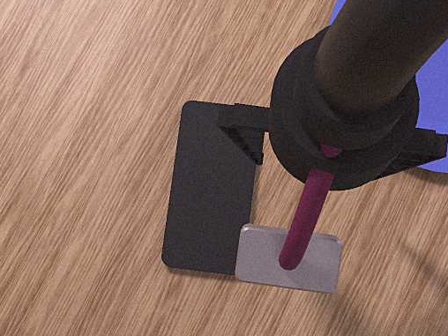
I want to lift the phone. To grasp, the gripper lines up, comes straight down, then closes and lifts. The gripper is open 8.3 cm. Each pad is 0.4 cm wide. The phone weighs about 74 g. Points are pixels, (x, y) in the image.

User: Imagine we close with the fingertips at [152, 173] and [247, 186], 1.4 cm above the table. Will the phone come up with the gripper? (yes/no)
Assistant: no
